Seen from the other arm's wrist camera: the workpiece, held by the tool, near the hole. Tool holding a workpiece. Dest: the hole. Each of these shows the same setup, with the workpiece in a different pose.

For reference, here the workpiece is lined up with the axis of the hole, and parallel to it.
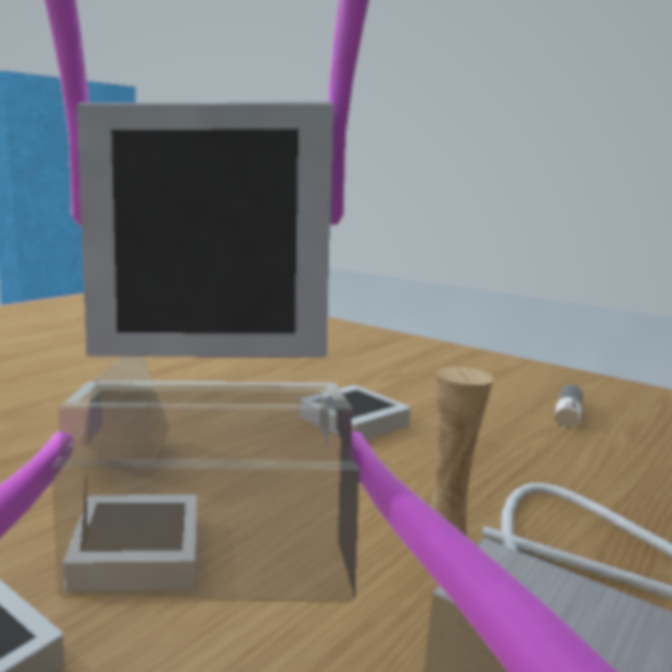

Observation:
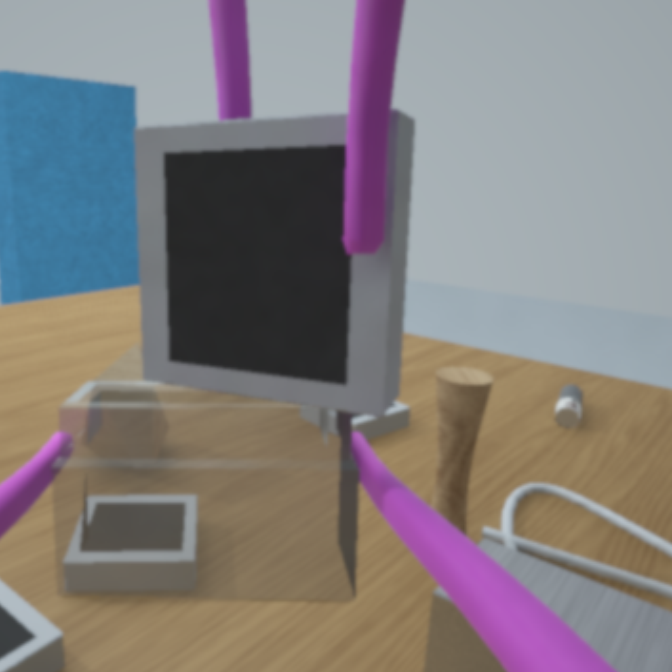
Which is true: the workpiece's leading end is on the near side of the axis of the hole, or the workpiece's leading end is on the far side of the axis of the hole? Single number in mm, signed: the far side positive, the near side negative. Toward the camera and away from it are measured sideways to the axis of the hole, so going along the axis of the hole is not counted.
-11.9

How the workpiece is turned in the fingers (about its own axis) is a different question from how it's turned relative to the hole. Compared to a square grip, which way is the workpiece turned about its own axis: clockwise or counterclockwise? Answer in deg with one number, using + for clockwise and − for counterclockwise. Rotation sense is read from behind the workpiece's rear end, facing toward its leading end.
-31.9
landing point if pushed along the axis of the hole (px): [265, 408]
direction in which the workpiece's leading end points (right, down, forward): [0.00, 0.98, 0.21]

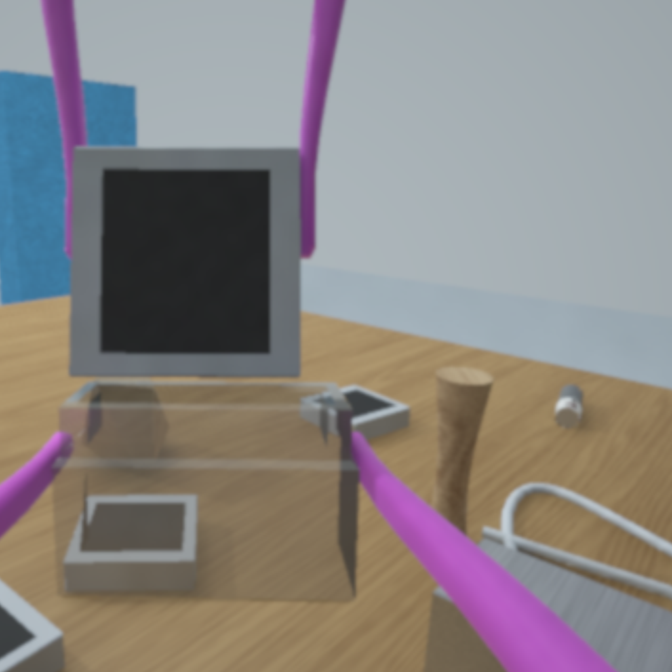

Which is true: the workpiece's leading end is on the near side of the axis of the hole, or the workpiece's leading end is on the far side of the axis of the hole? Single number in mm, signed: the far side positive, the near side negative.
4.4

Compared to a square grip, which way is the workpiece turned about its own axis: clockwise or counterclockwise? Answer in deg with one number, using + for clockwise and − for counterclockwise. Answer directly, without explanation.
-6.7
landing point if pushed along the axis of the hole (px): [186, 388]
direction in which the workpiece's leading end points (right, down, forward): [0.00, 1.00, -0.06]

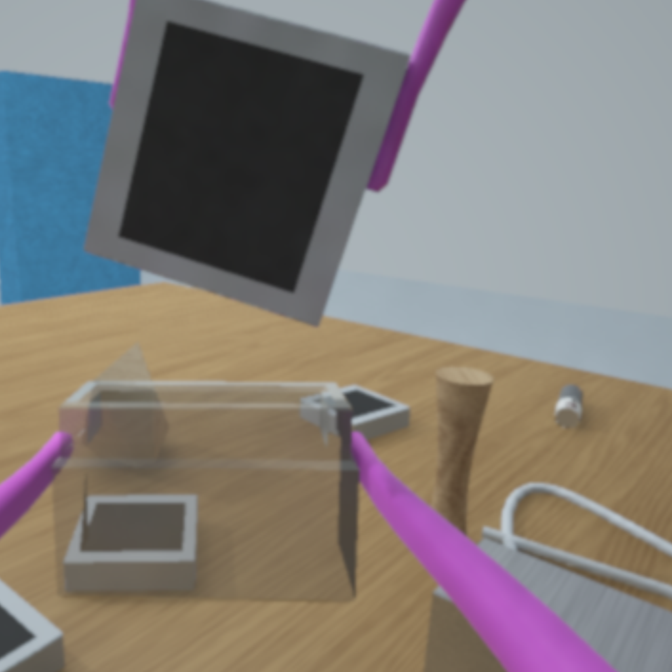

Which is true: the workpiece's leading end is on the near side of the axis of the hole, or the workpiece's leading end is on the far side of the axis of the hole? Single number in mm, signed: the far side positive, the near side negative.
-3.2

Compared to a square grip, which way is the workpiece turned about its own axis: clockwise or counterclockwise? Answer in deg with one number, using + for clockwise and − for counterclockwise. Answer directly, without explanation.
0.0
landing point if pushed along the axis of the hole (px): [206, 397]
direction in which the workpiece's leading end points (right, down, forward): [-0.27, 0.92, 0.29]

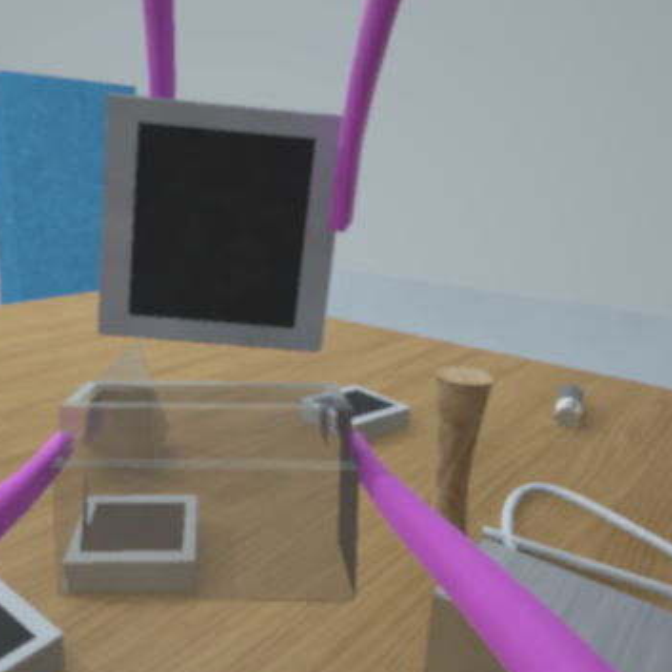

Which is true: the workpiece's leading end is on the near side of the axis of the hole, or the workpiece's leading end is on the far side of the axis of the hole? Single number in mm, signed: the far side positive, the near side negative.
9.7

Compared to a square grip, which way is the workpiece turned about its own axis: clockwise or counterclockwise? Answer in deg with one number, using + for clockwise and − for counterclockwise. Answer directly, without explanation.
-26.7
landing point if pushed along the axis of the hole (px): [210, 383]
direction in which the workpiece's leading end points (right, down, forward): [-0.09, 0.97, 0.22]

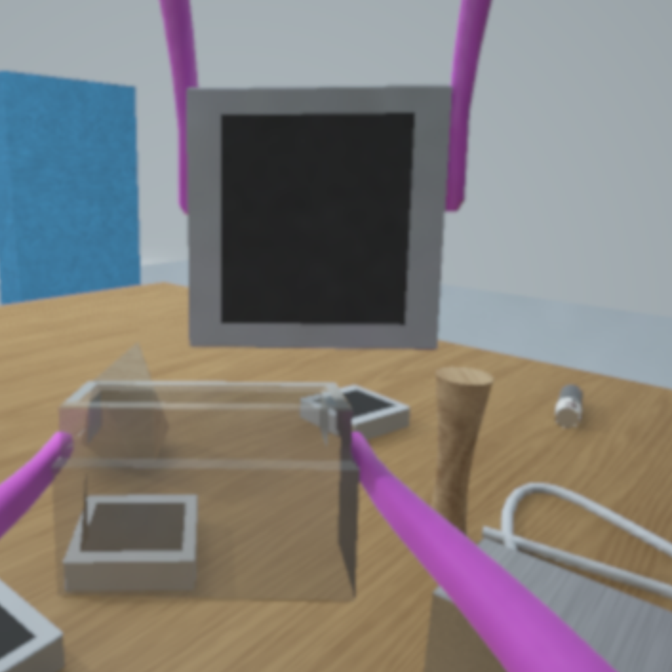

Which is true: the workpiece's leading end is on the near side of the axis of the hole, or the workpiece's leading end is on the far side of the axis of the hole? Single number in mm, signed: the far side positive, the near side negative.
-1.6

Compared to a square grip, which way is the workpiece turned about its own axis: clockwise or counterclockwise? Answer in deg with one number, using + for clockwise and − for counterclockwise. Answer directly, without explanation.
-12.4
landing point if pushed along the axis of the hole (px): [308, 396]
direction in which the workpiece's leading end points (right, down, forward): [0.00, 0.99, 0.16]

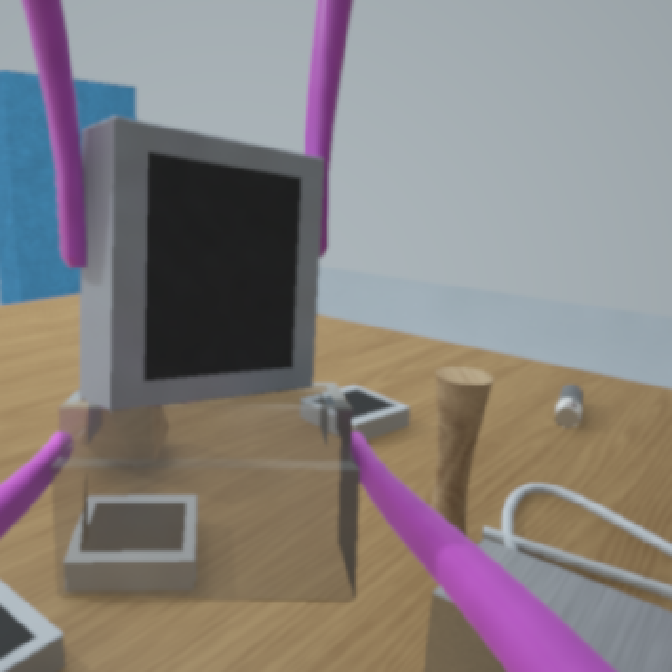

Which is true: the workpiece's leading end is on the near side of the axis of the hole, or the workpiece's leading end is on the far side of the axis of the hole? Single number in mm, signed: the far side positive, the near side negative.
-6.9

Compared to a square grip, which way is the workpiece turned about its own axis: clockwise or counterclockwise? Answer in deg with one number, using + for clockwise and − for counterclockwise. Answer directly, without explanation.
-8.1
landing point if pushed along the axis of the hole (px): [205, 401]
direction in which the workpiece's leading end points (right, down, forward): [-0.03, 0.99, 0.10]
